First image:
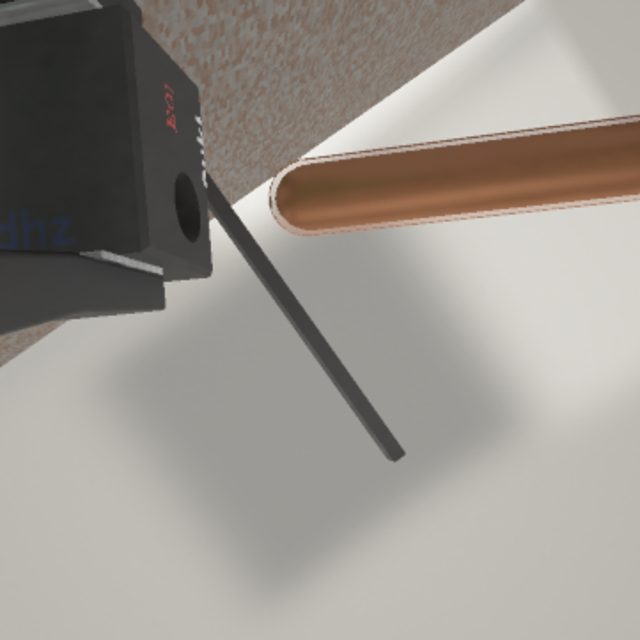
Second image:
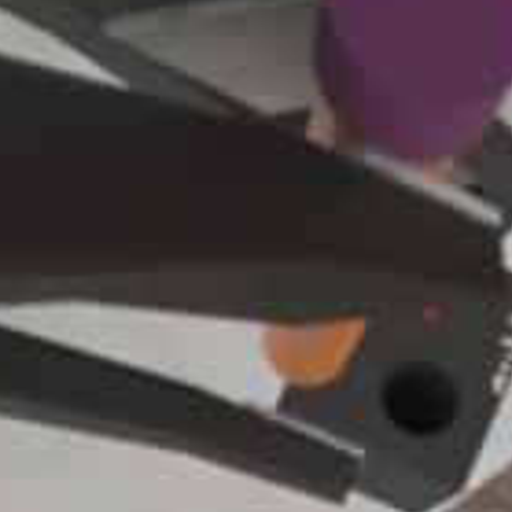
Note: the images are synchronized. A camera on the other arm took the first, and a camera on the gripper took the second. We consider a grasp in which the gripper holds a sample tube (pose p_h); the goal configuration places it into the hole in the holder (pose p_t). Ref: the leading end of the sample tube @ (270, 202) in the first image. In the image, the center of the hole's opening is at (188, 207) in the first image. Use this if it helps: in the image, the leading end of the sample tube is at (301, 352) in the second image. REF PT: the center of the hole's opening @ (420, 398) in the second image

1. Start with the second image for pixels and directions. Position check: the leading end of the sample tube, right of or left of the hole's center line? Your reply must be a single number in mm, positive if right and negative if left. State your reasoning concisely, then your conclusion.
Tip at (301, 352), hole at (420, 398)
Gap along the axis ≈ 15.8 mm
Pushed straight in, it lands at (293, 375)
Its miss has a component of 127.2 px left
Scale that way ≈ 8.38 px/mm
Offset = 127.2 / 8.38 = 15.2 mm
Final answer: -15.2
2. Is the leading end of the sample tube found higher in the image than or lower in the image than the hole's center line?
Higher
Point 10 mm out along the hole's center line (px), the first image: (254, 199)
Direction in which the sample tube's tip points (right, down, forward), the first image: [-0.98, 0.05, 0.19]
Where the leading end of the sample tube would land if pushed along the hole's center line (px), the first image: (146, 217)
